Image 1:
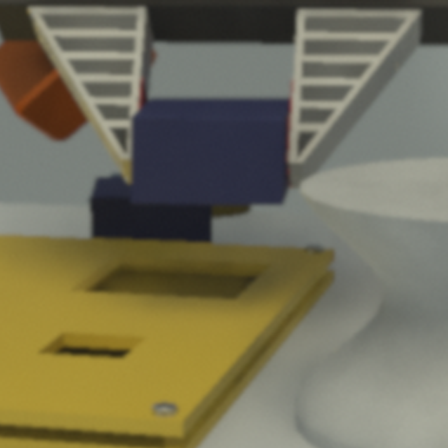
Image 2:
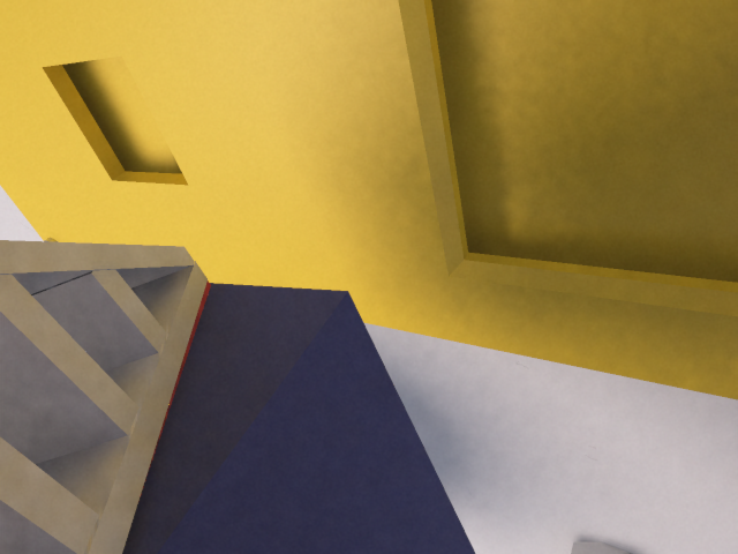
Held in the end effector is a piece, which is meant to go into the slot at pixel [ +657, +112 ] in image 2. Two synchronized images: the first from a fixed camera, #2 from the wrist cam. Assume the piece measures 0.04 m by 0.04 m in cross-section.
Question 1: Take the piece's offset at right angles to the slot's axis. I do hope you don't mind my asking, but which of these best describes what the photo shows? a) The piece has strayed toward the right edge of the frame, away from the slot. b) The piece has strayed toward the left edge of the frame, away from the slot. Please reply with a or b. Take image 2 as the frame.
b

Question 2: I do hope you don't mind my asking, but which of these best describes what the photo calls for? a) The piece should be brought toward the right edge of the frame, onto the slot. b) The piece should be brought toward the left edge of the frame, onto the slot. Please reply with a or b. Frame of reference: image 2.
a

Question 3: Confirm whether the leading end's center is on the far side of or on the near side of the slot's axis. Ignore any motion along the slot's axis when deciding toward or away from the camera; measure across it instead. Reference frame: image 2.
Far side

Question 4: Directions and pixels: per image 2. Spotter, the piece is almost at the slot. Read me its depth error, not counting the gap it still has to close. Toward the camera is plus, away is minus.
-34 mm

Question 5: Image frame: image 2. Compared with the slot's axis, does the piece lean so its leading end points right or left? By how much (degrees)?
0 degrees

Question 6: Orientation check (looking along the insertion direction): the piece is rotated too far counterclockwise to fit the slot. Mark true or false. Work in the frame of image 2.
True

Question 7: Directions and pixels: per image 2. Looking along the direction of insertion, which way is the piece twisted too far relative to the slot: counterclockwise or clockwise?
counterclockwise
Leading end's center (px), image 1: [214, 191]
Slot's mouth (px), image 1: [173, 277]
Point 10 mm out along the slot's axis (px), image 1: [173, 243]
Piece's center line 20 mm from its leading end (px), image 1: [214, 117]
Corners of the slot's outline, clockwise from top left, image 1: [77, 289], [120, 258], [264, 265], [231, 297]
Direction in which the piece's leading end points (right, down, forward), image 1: [0.02, 0.95, 0.30]
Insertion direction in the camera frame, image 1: [0.02, 0.95, 0.30]
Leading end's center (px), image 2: [273, 413]
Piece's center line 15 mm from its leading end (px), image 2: [185, 538]
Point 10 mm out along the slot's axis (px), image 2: [643, 166]
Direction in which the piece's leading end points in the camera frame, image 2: [0.47, -0.65, 0.60]
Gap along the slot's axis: 32 mm
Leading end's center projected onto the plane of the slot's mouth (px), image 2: [392, 245]
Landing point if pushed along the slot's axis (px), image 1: [213, 305]
